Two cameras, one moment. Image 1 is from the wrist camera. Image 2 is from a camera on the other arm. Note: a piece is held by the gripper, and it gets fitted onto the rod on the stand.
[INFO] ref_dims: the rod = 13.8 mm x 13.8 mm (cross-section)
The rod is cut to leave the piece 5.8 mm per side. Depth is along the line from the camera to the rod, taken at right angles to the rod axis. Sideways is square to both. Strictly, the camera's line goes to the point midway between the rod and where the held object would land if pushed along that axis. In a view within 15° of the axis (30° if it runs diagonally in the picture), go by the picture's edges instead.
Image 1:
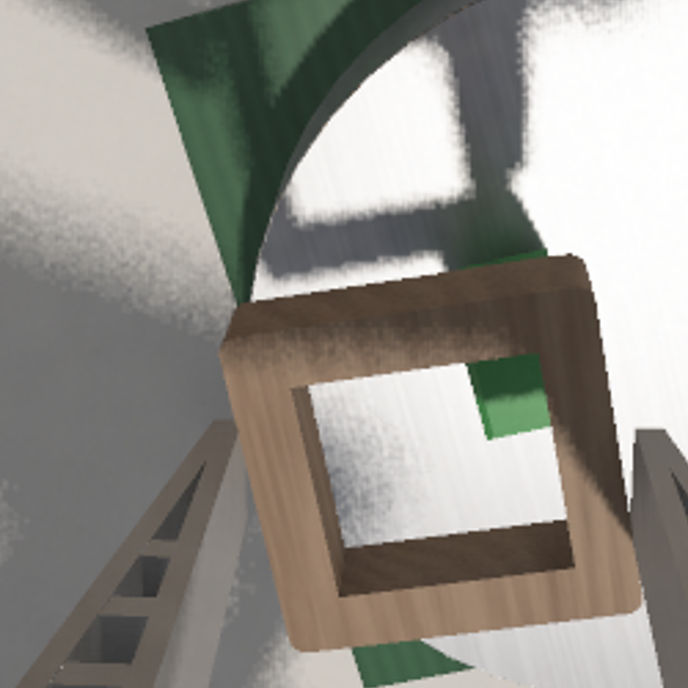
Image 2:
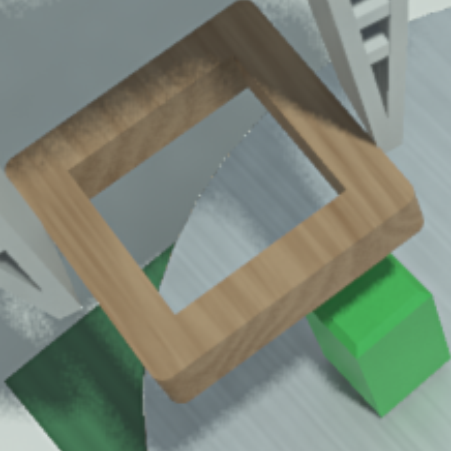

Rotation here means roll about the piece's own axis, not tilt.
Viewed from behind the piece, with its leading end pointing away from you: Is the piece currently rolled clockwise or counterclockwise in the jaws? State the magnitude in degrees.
counterclockwise, 10°
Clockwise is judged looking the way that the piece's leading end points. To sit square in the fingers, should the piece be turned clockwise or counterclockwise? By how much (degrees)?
clockwise, 10°
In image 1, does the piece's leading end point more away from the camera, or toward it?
away
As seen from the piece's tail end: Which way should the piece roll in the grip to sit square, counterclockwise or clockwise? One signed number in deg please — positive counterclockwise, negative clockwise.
-10
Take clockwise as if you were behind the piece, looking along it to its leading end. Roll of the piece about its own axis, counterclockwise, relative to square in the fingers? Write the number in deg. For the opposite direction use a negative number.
10
